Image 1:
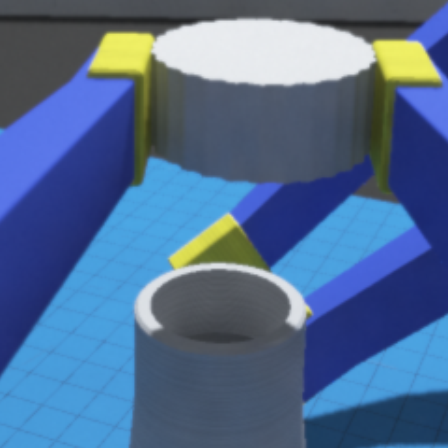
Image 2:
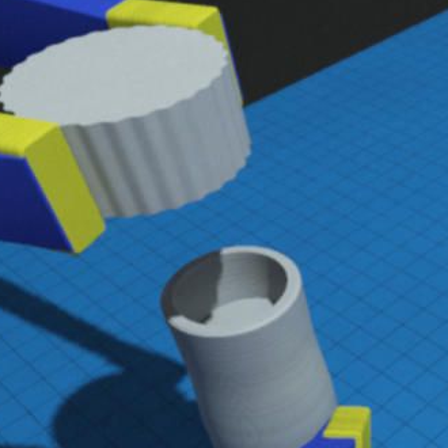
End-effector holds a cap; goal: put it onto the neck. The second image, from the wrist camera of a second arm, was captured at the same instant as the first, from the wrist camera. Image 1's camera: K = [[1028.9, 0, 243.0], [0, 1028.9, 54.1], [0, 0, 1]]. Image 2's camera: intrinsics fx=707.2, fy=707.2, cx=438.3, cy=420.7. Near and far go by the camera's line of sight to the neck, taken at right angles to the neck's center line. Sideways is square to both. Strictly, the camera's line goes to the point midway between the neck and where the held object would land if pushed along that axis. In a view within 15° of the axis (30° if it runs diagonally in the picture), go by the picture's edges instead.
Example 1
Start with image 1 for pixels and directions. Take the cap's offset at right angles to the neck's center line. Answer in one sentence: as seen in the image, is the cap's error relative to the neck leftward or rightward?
Its error is rightward.
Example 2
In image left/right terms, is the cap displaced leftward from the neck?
No
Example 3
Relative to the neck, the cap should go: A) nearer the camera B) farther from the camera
B
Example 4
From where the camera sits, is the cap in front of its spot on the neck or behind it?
in front
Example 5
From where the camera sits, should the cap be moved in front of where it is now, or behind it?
behind
